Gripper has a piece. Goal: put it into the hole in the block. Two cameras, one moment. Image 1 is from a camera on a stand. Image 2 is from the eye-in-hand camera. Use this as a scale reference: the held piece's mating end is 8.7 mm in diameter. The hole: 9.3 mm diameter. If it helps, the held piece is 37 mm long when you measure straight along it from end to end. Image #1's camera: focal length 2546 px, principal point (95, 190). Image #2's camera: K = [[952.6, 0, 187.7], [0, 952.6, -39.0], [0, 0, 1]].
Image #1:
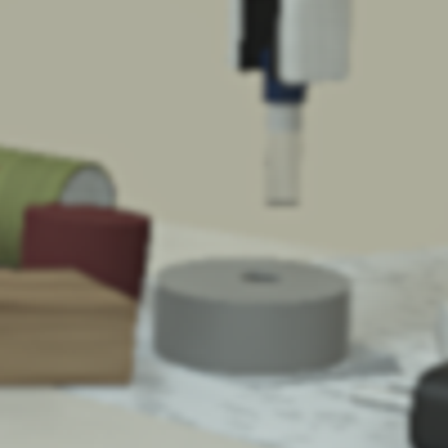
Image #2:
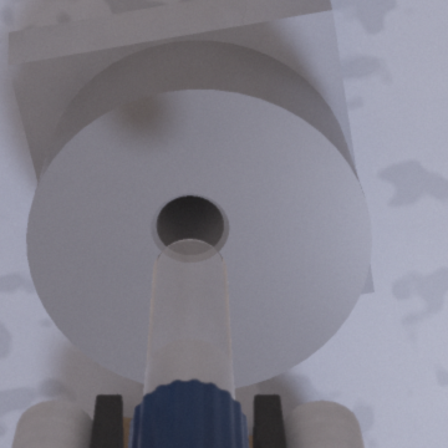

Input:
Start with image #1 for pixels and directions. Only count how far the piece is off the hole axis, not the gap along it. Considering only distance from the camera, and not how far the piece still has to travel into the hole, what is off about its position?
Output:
It is too far from the camera
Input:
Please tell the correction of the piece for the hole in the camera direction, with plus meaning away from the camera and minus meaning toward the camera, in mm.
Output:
-3.2 mm
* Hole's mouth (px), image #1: (260, 276)
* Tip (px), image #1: (281, 203)
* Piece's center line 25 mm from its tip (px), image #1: (284, 101)
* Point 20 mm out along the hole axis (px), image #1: (263, 195)
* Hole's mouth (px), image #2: (190, 228)
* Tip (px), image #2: (190, 268)
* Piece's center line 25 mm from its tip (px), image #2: (188, 429)
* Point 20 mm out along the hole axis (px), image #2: (190, 323)
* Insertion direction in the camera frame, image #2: [0.00, -0.28, 0.96]
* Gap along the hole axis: 17.4 mm
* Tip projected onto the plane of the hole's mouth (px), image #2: (190, 191)
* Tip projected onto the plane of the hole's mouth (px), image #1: (279, 274)
